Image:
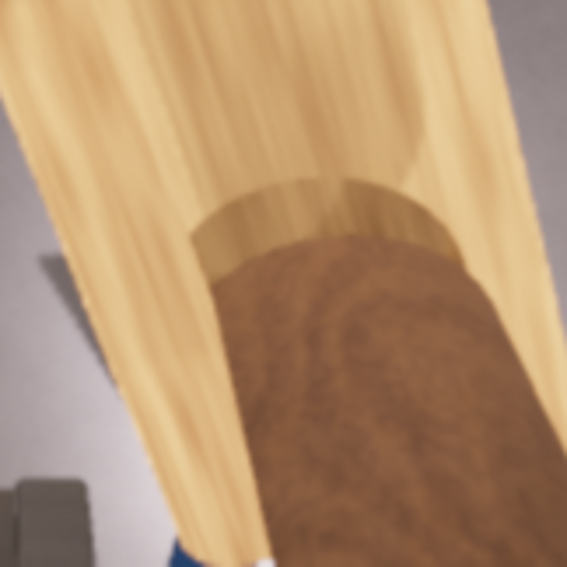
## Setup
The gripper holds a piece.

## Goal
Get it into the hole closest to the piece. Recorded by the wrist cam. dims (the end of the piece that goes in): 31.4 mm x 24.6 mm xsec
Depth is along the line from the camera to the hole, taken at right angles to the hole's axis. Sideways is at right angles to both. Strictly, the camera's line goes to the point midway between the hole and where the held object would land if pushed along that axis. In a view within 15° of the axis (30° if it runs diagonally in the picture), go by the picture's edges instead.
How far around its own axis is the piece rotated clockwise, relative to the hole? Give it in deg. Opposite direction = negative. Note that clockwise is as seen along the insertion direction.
0

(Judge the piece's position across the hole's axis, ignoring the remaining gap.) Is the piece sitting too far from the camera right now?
No

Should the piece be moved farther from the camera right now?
Yes

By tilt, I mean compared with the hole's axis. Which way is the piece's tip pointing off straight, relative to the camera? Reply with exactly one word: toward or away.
toward
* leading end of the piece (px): (331, 349)
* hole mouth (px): (311, 304)
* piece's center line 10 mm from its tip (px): (363, 447)
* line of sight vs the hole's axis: 47°
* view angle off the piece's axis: 52°
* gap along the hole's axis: 12 mm
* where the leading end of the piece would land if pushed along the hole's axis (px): (299, 258)
